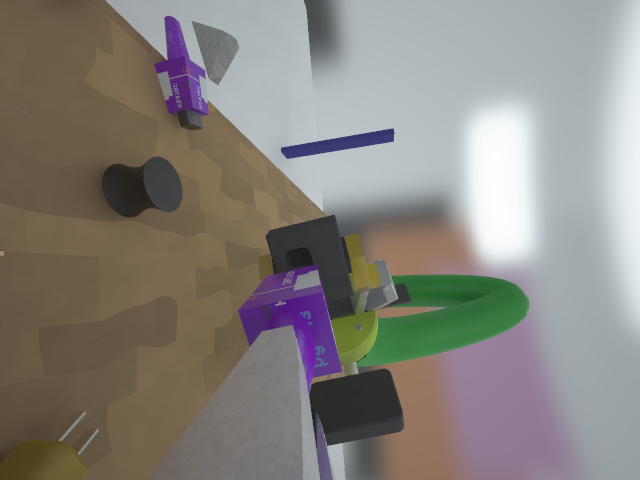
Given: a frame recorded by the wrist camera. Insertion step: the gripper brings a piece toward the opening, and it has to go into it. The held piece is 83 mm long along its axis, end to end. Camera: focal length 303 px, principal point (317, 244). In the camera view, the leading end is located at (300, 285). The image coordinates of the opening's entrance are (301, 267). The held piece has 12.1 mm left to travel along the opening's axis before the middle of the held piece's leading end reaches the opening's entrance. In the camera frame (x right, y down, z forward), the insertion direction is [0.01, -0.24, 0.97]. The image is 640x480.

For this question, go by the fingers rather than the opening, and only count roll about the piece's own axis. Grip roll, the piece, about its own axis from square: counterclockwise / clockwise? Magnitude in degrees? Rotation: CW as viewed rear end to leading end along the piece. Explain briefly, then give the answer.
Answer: Across its leading end, its midline runs from (287, 287) to (312, 282)
Square in the fingers, that would run from (287, 287) to (312, 282)
So it's rolled about 0°
So: 0 deg

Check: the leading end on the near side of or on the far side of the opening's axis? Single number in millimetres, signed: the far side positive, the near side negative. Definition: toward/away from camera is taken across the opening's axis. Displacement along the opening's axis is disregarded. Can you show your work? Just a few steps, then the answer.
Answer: Leading end at (300, 285), opening at (301, 267)
Gap along the axis ≈ 12.1 mm
Pushed straight in, it lands at (301, 276)
Its miss has a component of 8.9 px to the far side
Scale that way ≈ 1.85 px/mm
Offset = 8.9 / 1.85 = 4.8 mm
So: 4.8

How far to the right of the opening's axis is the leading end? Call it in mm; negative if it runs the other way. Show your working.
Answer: Leading end at (300, 285), opening at (301, 267)
Gap along the axis ≈ 12.1 mm
Pushed straight in, it lands at (301, 276)
Its miss has a component of 1.9 px right
Scale that way ≈ 1.95 px/mm
Offset = 1.9 / 1.95 = 1.0 mm
So: 1.0

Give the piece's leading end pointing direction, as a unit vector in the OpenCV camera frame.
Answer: [0.00, -0.25, 0.97]

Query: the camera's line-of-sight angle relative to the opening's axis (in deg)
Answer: 19

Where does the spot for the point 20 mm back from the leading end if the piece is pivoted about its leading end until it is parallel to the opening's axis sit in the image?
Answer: (296, 303)
